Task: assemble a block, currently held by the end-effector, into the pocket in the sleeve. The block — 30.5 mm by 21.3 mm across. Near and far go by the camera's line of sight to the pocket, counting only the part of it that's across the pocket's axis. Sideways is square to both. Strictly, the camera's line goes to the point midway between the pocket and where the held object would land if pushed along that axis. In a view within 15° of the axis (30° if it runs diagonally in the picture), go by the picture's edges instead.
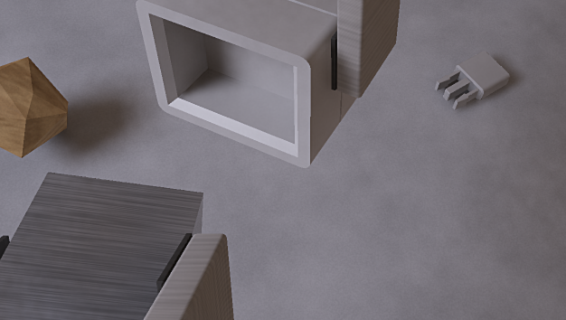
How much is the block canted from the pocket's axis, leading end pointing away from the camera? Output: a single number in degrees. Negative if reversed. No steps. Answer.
17
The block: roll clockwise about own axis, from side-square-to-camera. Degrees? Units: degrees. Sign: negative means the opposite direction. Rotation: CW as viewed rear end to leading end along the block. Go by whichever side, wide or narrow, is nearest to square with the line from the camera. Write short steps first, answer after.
Across its leading end, its midline runs from (54, 205) to (202, 224)
Square to the camera, that would run from (54, 193) to (199, 234)
So it's rolled about 15° counterclockwise
So: -15
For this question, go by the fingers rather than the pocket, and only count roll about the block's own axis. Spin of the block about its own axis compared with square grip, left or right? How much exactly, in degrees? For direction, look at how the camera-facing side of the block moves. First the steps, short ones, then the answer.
Across its leading end, its midline runs from (54, 205) to (202, 224)
Square in the fingers, that would run from (58, 215) to (200, 214)
So it's rolled about 13° right
So: 13° right
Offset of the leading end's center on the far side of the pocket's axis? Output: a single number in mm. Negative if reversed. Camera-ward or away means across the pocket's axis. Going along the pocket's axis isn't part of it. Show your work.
Leading end at (129, 215), pocket at (226, 88)
Gap along the axis ≈ 35.7 mm
Pushed straight in, it lands at (224, 111)
Its miss has a component of 18.5 px farther from the camera
Scale that way ≈ 2.32 px/mm
Offset = 18.5 / 2.32 = 8.0 mm
So: 8.0
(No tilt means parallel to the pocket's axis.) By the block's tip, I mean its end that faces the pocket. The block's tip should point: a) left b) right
b
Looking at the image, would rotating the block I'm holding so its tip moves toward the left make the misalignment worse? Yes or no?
Yes
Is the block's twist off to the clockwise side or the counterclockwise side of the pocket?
clockwise
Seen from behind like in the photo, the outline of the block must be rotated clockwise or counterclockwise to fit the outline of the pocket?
counterclockwise
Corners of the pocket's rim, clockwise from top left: (156, 22), (289, 71), (290, 149), (173, 102)
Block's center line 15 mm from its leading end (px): (106, 275)
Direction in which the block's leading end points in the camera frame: [-0.01, -0.65, 0.76]
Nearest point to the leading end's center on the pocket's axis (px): (126, 192)
